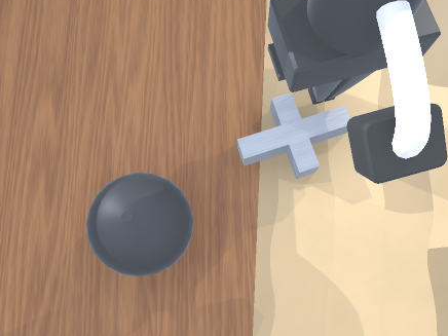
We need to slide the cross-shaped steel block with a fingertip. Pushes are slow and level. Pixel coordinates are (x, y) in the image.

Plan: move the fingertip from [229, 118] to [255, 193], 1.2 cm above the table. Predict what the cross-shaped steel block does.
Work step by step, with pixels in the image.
In the image, it goes mostly down.
The center of mass is at [293, 136].
The push's line passes left of the center of mass.
Pushing down, left of the center of mass, turns it counterclockwise.
Answer: It slides, and turns counterclockwise by about 45° (seen from above).
